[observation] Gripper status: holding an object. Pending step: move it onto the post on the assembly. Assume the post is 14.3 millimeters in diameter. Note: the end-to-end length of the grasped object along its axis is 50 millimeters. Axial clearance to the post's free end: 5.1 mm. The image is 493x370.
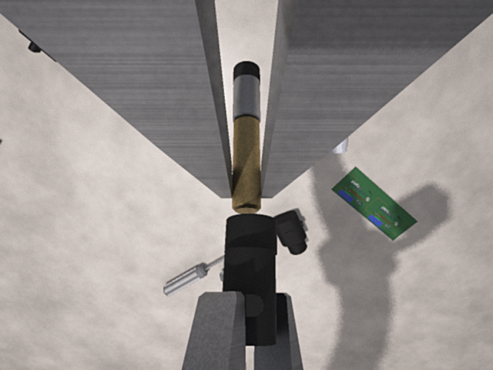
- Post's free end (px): (246, 211)
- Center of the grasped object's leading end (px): (251, 220)
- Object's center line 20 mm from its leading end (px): (250, 264)
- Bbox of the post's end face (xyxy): [235, 207, 257, 214]
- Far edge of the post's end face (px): (246, 214)
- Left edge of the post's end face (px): (235, 211)
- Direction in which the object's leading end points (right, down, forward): [0.03, -0.92, 0.39]
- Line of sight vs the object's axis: 74.4°
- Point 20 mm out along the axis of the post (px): (246, 253)
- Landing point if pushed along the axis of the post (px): (251, 210)
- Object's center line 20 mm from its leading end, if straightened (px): (251, 264)
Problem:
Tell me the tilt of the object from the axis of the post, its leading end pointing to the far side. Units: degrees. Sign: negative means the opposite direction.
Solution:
1.5
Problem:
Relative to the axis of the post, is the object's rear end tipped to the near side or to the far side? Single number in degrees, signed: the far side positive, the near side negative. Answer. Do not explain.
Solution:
-1.5
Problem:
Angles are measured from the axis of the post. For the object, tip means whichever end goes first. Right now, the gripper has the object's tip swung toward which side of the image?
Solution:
Right
